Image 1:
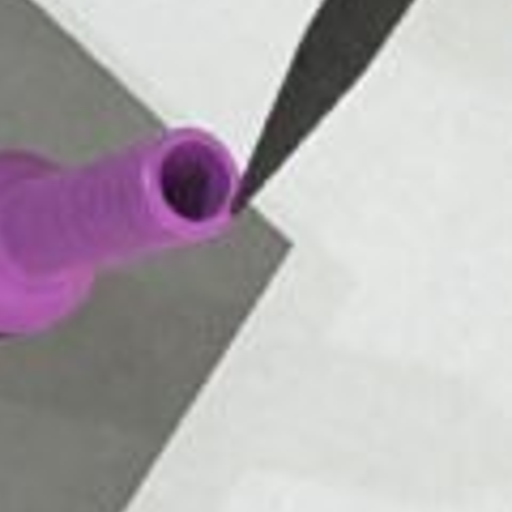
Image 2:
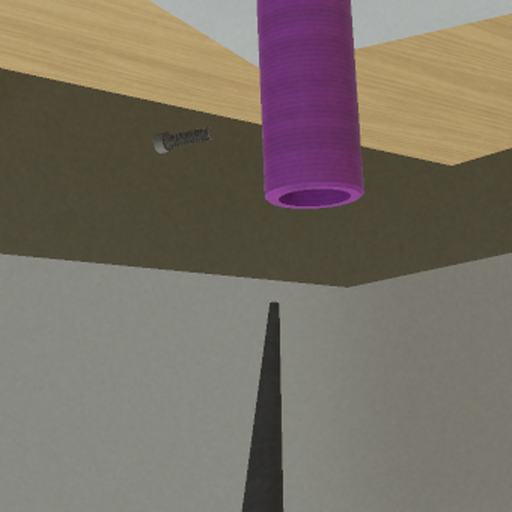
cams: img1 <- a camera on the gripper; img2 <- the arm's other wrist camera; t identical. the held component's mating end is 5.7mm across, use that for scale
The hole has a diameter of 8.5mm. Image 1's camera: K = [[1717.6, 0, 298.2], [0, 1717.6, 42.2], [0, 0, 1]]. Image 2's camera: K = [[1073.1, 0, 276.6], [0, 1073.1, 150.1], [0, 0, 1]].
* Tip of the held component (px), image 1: x=233, y=211
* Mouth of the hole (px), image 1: x=195, y=181
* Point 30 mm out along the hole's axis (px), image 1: x=361, y=127
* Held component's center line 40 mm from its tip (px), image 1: x=350, y=26
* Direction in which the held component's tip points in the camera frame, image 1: [-0.26, 0.44, 0.86]
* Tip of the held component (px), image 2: x=274, y=304
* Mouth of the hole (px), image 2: x=314, y=197
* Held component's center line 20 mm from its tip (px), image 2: x=264, y=474
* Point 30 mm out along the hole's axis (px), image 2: x=329, y=465
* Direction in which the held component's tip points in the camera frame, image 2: [0.05, -0.80, 0.59]
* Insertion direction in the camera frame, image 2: [-0.04, -0.96, 0.28]
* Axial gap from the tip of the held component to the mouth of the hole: 12 mm
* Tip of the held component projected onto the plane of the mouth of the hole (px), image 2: x=270, y=204
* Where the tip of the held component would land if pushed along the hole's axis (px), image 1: x=173, y=228
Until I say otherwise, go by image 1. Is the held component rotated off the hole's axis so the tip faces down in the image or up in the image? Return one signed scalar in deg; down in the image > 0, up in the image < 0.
16
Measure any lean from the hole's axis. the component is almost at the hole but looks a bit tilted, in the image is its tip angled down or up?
its tip is angled down.
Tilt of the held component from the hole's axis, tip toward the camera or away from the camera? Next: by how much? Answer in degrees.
Away, 13°
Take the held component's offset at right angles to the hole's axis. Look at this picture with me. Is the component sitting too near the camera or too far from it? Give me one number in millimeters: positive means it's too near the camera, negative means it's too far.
+4 mm
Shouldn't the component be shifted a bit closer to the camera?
No
